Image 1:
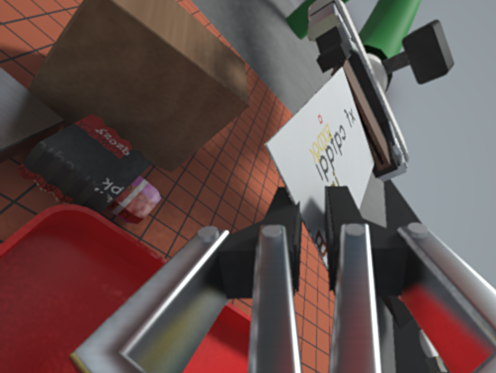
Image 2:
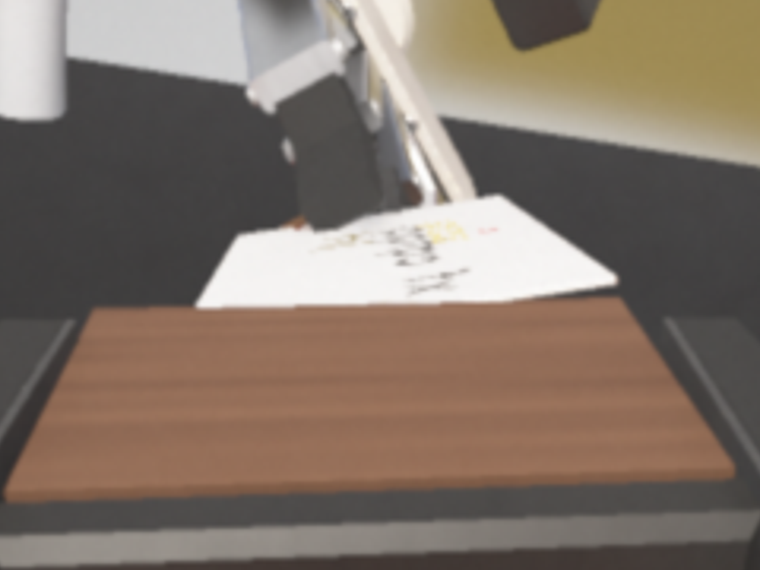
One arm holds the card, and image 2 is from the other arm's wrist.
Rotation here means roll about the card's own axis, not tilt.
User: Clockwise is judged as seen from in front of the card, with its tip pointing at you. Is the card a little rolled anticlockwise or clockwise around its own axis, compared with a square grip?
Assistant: Clockwise

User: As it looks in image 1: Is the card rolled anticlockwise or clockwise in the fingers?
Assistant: Anticlockwise

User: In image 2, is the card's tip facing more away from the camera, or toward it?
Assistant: Toward
